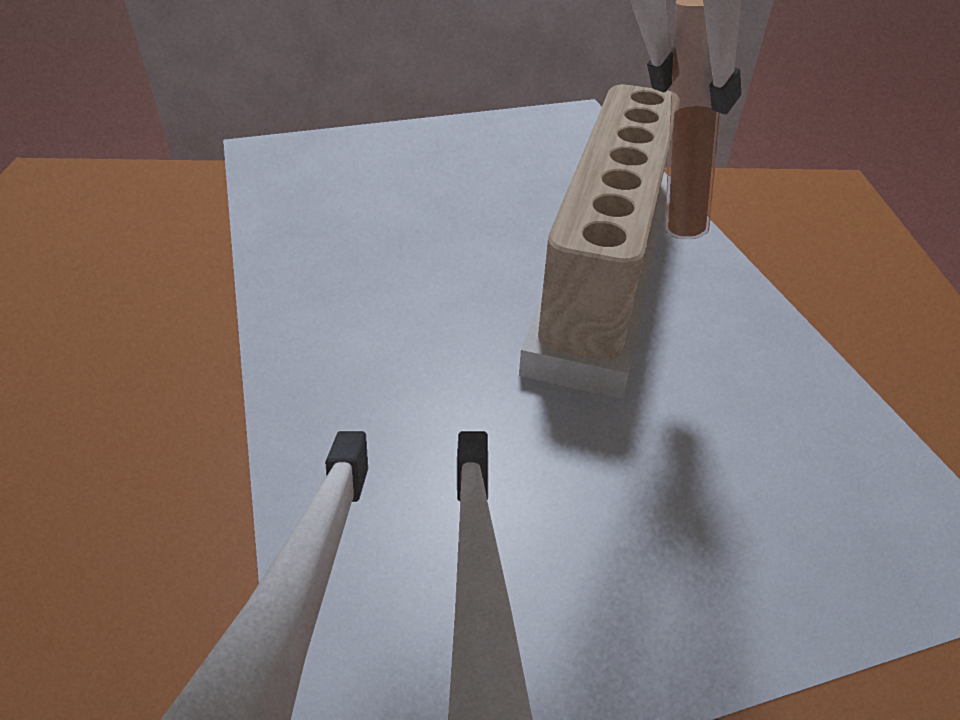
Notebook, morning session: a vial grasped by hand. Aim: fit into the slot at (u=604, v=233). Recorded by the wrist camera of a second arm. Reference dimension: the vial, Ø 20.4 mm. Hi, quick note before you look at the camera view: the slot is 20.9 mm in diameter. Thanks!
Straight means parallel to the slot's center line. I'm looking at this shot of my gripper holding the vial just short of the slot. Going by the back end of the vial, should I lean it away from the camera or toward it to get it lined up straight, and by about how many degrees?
Toward the camera, 4°
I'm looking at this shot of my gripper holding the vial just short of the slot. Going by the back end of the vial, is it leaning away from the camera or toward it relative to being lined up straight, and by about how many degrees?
Away from the camera, 4°
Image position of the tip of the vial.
(686, 230)
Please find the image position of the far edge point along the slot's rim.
(608, 222)
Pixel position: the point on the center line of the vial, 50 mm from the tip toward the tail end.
(694, 125)
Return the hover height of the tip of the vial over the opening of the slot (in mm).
3.2 mm
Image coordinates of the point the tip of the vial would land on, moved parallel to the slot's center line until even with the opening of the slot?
(685, 236)
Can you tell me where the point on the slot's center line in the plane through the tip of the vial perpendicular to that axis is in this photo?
(605, 227)
